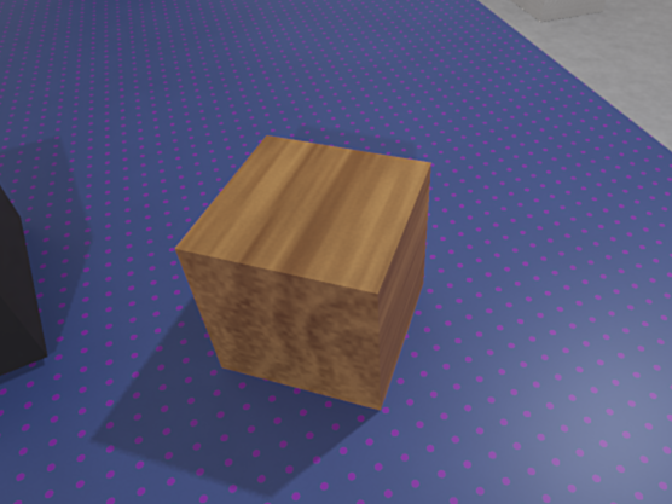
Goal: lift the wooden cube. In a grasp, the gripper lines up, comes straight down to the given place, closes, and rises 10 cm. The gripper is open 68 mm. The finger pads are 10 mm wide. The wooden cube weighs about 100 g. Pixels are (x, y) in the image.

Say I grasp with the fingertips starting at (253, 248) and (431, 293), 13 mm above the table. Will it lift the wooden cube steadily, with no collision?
Yes.
